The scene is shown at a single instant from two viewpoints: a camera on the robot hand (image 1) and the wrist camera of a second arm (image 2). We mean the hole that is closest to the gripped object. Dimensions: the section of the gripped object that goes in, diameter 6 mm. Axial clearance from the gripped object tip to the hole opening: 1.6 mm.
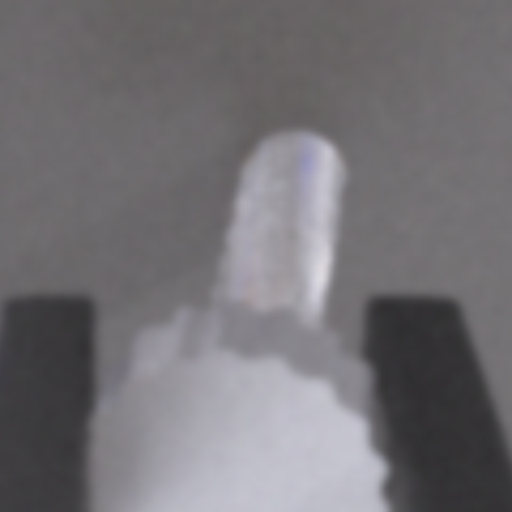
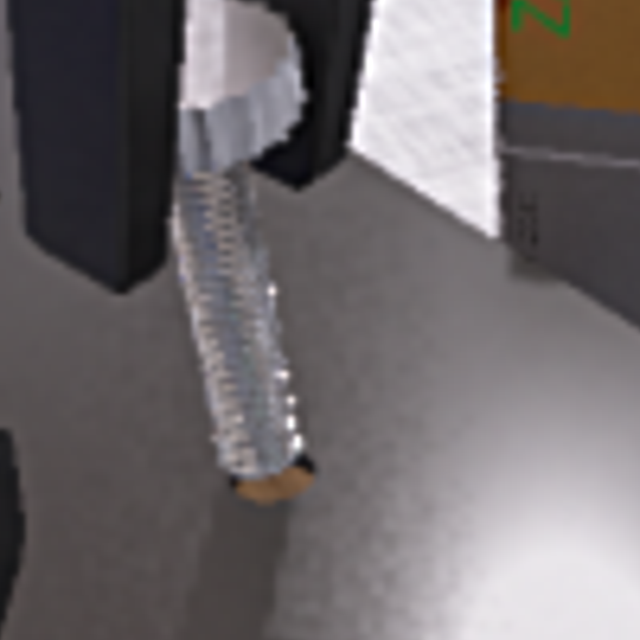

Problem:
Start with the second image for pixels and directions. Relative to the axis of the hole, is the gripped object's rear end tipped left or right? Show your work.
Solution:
Tip at (260, 453)
30 mm back along its center line: (194, 114)
If it were straight, that would be at (207, 91)
The difference has a component of 15.6 px left
At about 15.22 px/mm, that's 15.6 / 15.22 = 1.0 mm
Its rear end leans asin(1.0 / 30) = 2° that way, so its tip points right
So: Left

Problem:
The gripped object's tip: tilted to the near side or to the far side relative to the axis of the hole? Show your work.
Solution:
If it were straight, the gripped object would be seen about 54° from end-on
It's seen about 49° from end-on
Its rear end leans 54 - 49 = 5° to the near side, so its tip points to the far side
So: Far side

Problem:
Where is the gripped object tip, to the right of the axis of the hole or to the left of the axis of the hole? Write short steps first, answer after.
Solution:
Tip at (260, 453), hole at (273, 474)
Gap along the axis ≈ 1.6 mm
Pushed straight in, it lands at (262, 470)
Its miss has a component of 10.6 px left
Scale that way ≈ 13.61 px/mm
Offset = 10.6 / 13.61 = 0.8 mm
So: Left

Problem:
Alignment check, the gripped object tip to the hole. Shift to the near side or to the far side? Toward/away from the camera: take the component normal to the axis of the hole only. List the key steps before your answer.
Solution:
The second image: tip at (260, 453), hole at (273, 474)
The first image: tip at (294, 173), hole at (294, 179)
Let g be the gap along the axis, d the offset away from the second image's camera, and s the offset to the right in the second image
s ≈ -0.8 mm
In the second image it looks 1.7 mm out along the axis: 0.81 g + 0.59 d = 1.7
In the first image it looks -0.4 mm out along the axis: 0.38 g - 0.62 d + 0.68 s = -0.4
Solving: g = 1.6 mm, d = 0.7 mm
So: Near side

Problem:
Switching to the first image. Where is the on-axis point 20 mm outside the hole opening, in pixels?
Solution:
(298, 323)

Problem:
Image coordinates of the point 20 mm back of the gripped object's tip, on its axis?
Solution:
(263, 331)

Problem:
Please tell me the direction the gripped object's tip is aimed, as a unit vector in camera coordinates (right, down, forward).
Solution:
[0.15, -0.36, 0.92]

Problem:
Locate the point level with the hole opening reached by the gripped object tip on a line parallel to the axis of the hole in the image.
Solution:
(294, 163)

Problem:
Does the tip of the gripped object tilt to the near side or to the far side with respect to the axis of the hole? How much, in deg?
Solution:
2° to the near side

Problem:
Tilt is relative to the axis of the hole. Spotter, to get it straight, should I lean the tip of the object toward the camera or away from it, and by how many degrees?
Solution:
Away from the camera, 2°
